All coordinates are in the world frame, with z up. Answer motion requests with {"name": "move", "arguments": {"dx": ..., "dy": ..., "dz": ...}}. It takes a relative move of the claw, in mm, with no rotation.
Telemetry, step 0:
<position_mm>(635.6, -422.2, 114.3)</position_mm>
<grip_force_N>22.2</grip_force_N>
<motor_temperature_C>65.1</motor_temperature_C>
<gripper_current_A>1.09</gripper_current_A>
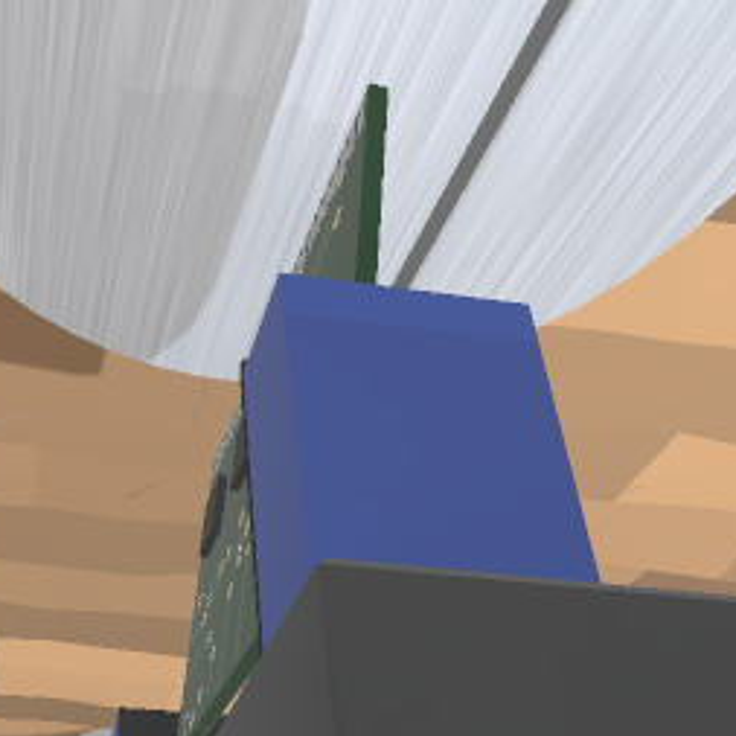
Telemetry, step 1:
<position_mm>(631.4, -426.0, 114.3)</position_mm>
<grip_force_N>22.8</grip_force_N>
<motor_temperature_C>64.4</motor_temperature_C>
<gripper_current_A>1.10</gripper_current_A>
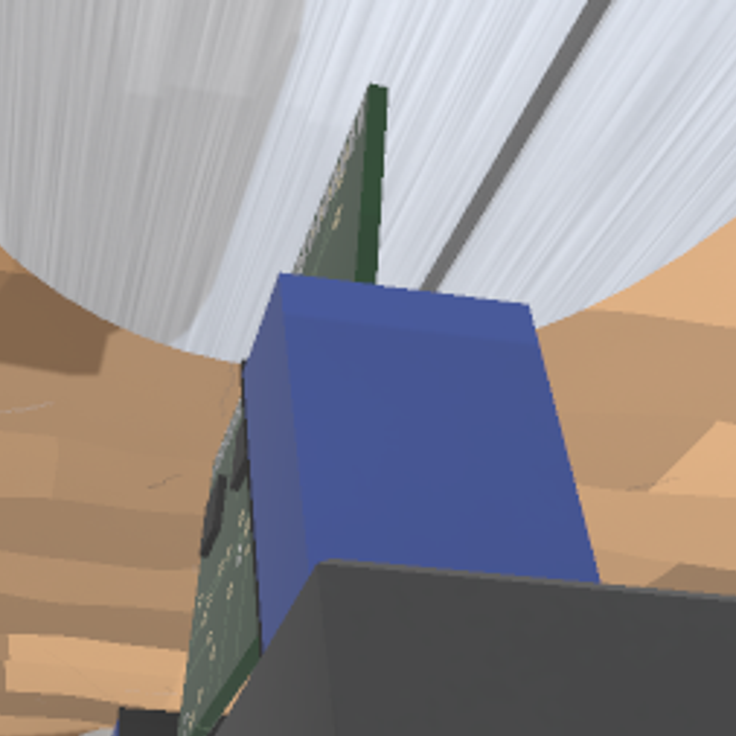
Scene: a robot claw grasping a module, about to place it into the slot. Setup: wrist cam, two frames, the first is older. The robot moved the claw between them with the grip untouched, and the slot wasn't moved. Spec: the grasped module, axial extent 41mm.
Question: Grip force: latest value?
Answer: 22.8 N
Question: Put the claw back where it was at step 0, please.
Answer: {"name": "move", "arguments": {"dx": 4.2, "dy": 3.8, "dz": 0.0}}
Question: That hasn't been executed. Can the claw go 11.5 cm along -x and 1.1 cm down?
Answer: {"name": "move", "arguments": {"dx": -115.0, "dy": 0.0, "dz": -11.0}}
